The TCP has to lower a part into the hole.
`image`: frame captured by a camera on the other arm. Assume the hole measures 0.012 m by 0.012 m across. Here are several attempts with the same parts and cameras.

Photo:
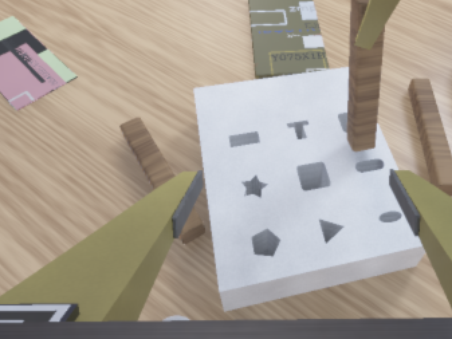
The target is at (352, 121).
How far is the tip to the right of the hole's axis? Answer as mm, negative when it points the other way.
6
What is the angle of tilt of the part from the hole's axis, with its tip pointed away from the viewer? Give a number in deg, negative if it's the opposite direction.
-12
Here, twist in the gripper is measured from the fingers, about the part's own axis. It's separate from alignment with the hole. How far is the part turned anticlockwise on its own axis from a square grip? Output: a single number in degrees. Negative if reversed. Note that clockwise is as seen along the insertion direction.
31
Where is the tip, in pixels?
(360, 143)

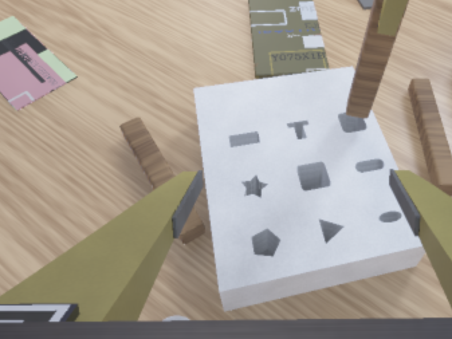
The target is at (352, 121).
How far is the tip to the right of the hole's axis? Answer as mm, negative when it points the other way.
1
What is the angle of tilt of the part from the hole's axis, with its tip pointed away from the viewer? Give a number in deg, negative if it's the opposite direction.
4
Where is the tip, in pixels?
(357, 108)

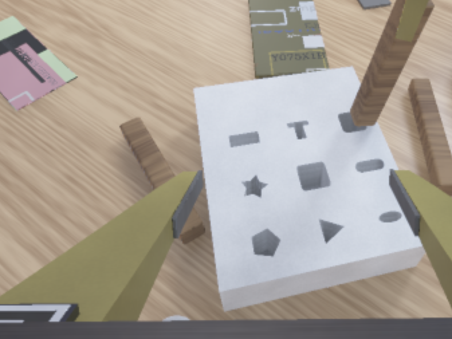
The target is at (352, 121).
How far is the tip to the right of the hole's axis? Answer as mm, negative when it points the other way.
4
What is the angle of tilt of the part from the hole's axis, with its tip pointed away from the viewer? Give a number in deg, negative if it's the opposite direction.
-3
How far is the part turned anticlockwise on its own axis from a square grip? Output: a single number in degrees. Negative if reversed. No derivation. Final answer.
28
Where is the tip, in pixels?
(362, 117)

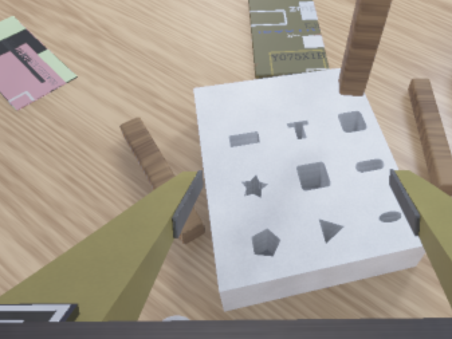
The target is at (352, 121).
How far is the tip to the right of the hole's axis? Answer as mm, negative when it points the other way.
-4
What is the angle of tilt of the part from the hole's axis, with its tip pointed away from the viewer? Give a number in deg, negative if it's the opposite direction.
-1
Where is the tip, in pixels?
(350, 87)

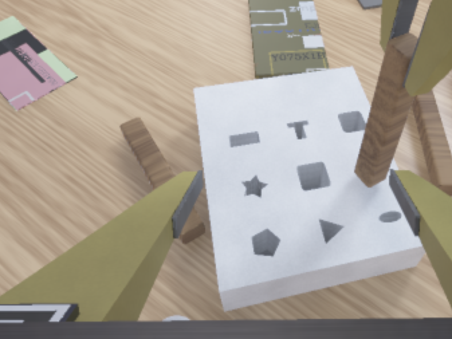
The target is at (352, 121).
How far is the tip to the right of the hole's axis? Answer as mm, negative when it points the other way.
14
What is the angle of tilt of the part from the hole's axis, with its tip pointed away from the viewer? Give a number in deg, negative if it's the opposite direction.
-5
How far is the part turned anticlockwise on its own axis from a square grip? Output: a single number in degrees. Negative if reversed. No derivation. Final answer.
16
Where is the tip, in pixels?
(369, 174)

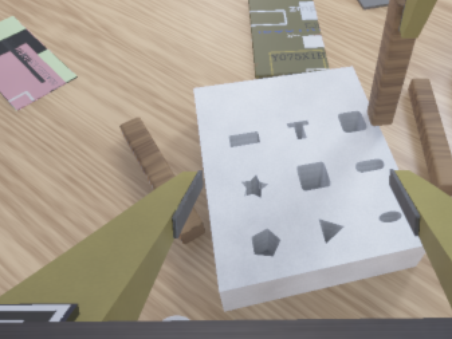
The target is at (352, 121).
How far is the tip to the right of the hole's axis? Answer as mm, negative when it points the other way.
12
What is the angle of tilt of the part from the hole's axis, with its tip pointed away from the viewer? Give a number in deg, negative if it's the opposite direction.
0
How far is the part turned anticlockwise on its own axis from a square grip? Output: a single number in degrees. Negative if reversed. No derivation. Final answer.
6
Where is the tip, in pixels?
(379, 117)

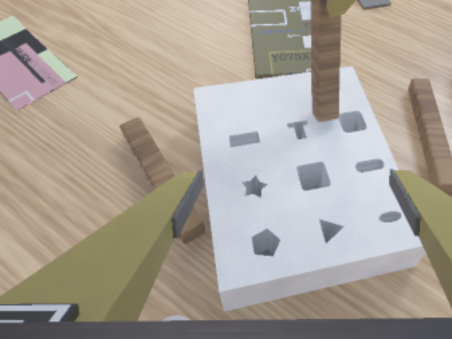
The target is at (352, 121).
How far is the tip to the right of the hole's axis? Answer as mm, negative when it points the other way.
-13
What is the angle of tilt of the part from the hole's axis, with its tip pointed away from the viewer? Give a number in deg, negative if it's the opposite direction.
-18
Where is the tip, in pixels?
(325, 115)

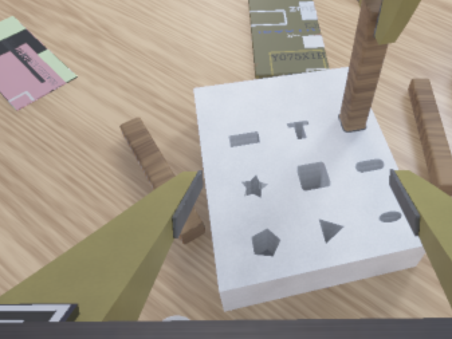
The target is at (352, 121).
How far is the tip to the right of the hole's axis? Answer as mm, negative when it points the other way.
0
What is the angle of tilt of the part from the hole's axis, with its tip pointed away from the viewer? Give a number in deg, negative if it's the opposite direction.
0
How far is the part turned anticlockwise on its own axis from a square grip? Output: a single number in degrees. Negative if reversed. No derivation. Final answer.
0
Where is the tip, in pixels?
(352, 121)
